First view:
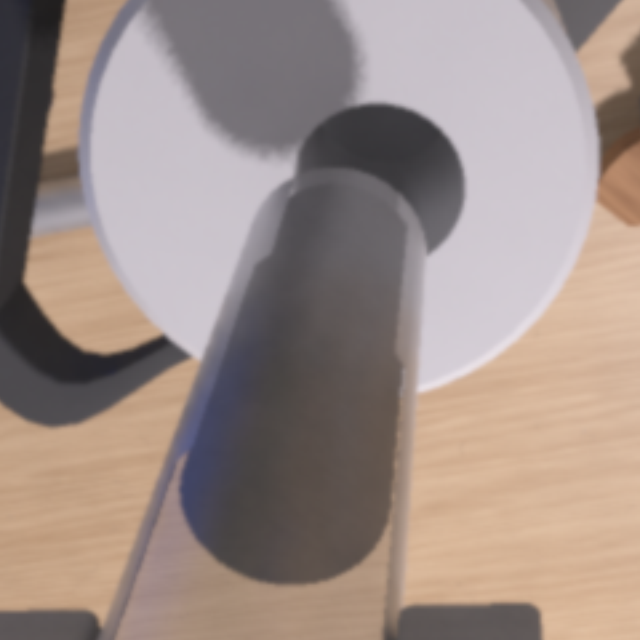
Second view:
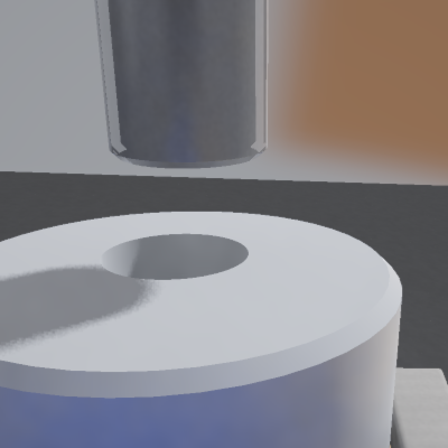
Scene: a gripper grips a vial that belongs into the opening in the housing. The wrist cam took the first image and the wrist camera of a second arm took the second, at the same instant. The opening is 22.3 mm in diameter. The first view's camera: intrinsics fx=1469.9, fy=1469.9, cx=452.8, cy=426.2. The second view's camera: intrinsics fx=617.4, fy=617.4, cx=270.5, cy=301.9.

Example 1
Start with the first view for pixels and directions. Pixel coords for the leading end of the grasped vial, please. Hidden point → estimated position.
(337, 250)
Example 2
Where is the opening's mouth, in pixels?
(378, 188)
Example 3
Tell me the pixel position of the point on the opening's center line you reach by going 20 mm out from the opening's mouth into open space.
(375, 244)
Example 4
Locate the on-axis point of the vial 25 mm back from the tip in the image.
(319, 338)
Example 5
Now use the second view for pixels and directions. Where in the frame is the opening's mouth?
(175, 254)
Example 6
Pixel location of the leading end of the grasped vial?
(189, 153)
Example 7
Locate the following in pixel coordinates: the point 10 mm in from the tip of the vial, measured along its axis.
(186, 75)
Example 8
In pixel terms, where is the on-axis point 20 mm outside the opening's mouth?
(166, 117)
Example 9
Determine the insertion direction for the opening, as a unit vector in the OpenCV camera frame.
[0.01, 0.92, 0.38]
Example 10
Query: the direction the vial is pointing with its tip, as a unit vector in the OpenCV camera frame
[-0.01, 0.91, 0.41]
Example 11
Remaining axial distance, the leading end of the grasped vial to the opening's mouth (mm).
15.6 mm
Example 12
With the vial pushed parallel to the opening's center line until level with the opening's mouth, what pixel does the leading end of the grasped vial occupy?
(195, 262)
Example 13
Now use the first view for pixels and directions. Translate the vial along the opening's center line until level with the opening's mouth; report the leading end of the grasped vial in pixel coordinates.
(343, 206)
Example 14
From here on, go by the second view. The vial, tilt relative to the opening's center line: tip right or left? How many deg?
0°
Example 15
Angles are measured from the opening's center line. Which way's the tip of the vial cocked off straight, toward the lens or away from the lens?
Away
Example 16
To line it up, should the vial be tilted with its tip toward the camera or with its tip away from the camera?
Tilt it 2° with its tip toward the camera.
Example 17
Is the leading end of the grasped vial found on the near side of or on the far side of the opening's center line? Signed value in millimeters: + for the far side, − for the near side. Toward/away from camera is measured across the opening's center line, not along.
-4.4
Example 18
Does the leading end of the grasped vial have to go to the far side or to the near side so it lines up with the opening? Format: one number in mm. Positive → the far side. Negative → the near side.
4.4
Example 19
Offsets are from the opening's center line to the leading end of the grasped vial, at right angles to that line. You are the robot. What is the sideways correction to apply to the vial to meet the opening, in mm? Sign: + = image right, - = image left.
-2.9 mm
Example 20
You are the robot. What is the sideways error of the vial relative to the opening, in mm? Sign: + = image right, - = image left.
+2.9 mm
